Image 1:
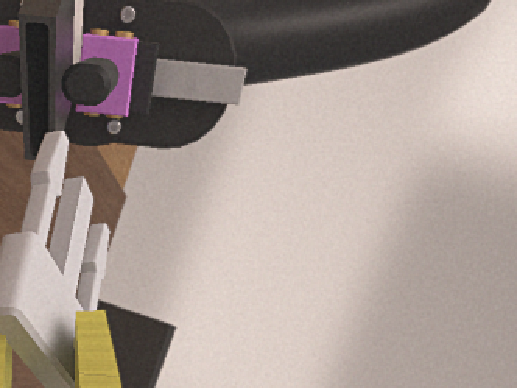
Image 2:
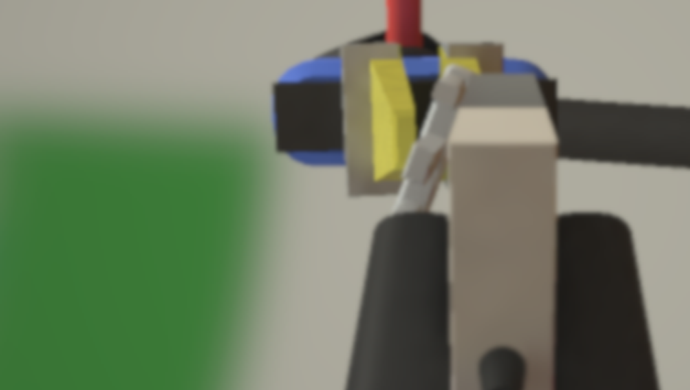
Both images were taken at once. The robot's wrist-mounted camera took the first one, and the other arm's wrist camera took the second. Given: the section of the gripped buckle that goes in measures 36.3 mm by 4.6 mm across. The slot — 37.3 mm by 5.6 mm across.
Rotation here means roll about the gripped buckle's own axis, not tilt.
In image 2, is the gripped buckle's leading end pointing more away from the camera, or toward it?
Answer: toward
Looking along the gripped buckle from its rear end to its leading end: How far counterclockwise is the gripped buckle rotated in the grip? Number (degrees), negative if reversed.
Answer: +22.0
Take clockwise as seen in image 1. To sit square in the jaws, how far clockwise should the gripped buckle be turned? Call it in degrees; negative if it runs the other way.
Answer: +22.0
